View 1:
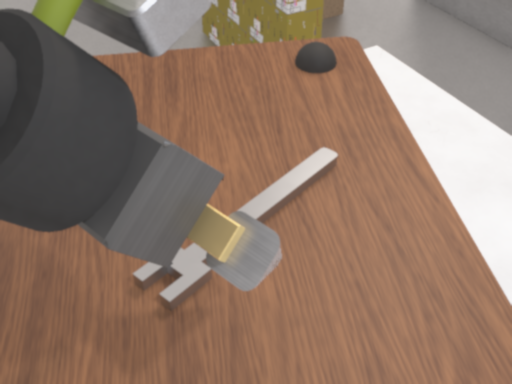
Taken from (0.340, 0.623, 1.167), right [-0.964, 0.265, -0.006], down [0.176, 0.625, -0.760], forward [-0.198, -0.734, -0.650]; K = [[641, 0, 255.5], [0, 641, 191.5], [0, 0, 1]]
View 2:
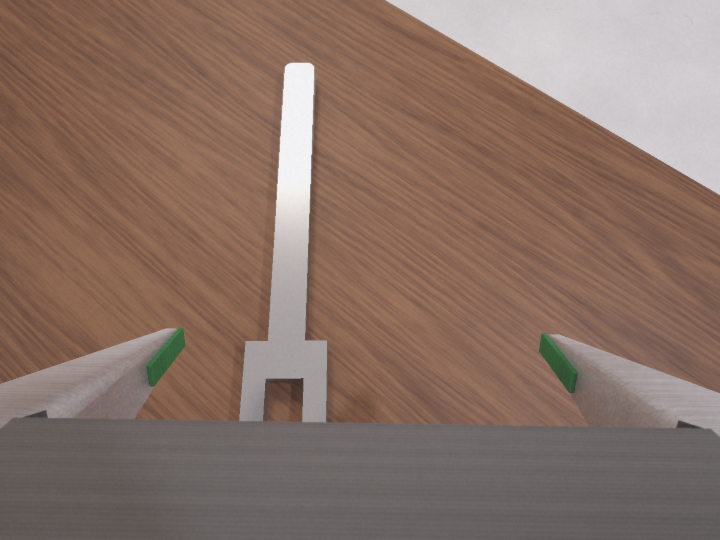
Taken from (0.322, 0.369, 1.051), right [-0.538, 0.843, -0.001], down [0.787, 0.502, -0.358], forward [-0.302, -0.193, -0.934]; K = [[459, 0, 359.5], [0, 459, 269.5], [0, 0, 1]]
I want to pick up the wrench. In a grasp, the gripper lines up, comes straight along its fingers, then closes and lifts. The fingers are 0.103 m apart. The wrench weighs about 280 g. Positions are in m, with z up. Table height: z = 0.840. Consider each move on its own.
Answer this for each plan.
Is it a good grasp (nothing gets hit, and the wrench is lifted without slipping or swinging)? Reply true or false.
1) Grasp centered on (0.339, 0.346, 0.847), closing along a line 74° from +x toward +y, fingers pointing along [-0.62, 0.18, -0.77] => false
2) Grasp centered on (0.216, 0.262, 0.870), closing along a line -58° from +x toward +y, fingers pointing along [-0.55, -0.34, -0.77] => false
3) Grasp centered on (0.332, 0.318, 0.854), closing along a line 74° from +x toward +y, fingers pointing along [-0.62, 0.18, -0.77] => false
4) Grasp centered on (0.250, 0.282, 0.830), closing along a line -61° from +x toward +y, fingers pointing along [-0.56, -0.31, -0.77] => false
